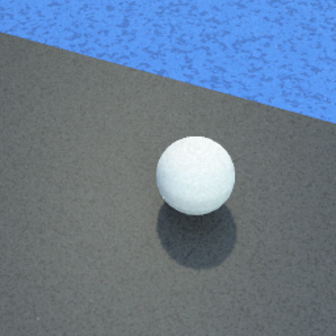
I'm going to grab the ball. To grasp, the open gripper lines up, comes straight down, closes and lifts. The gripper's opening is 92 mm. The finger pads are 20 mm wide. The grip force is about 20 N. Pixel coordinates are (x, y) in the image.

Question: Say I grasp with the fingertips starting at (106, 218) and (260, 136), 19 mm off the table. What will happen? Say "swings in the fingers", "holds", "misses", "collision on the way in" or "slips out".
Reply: holds
